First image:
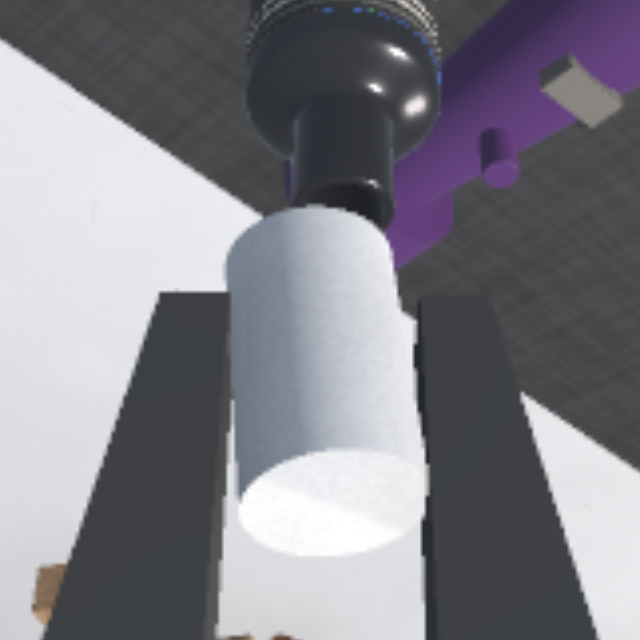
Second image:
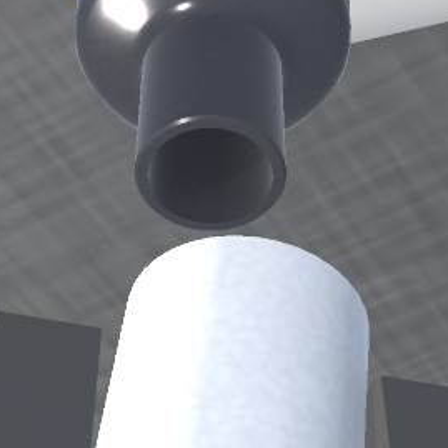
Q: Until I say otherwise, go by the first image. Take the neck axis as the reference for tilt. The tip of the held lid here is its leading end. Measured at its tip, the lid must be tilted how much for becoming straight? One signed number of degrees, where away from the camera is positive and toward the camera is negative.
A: -2°
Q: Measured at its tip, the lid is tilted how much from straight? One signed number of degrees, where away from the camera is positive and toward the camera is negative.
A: +2°
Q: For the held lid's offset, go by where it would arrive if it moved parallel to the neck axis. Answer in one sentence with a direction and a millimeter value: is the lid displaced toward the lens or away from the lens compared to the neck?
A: It is displaced 4 mm toward the lens.
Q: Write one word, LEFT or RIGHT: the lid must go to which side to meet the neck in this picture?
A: RIGHT
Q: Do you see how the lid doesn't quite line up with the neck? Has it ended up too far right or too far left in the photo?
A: It's ended up too far left.
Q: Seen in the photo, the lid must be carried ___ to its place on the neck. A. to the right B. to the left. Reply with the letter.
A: A
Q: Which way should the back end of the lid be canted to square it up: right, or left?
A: It should be canted left.
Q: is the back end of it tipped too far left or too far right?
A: right
